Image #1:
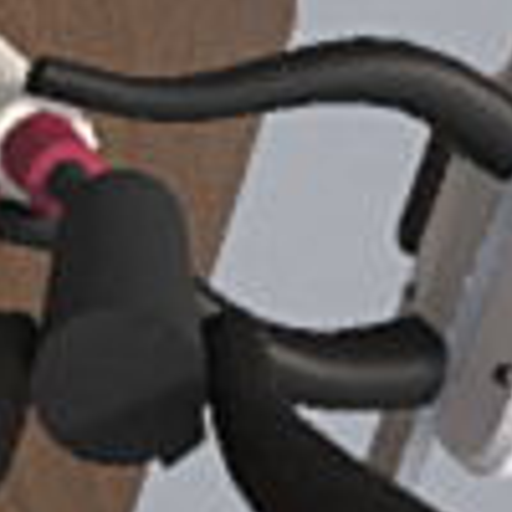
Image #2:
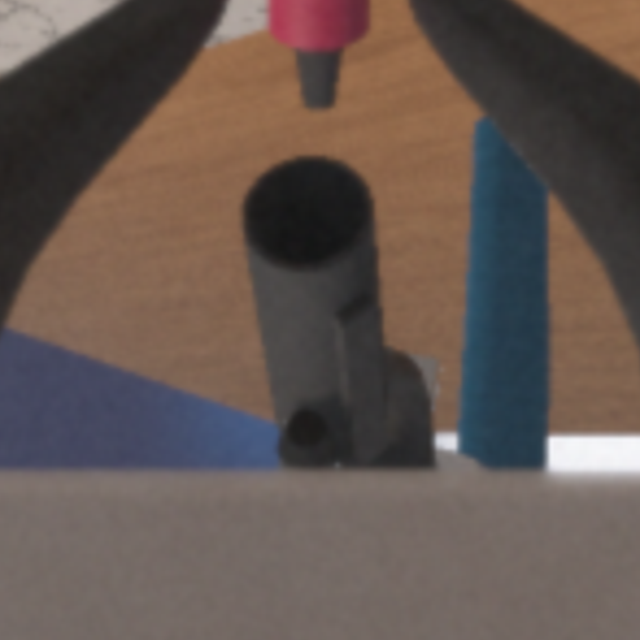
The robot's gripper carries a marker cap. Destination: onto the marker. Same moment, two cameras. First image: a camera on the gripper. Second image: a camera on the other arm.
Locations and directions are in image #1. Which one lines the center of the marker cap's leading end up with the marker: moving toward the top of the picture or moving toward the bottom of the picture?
Down
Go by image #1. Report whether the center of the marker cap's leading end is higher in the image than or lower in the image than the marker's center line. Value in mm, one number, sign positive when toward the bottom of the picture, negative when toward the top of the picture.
-1.7
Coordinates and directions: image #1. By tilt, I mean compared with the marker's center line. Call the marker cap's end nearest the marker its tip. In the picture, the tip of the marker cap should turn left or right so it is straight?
left
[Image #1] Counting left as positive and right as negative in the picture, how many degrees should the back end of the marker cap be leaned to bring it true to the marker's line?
-19.5°
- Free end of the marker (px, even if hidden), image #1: (87, 202)
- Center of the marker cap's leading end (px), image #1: (121, 229)
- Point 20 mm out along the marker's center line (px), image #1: (128, 248)
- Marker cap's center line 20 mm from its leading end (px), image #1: (120, 283)
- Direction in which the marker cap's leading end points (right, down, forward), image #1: [-0.02, -0.29, 0.96]
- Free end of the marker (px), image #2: (318, 102)
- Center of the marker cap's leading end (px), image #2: (307, 209)
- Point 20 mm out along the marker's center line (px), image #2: (319, 230)
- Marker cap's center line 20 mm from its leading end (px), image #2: (317, 294)
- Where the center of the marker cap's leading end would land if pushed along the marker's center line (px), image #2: (307, 100)
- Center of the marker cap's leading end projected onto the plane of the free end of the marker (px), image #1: (87, 192)
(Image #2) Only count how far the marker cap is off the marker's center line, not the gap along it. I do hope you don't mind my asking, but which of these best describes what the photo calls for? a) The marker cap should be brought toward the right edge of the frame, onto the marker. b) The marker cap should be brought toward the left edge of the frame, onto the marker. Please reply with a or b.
a
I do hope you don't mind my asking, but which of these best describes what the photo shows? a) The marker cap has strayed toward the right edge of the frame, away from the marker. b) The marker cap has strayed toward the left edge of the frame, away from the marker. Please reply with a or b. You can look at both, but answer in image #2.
b
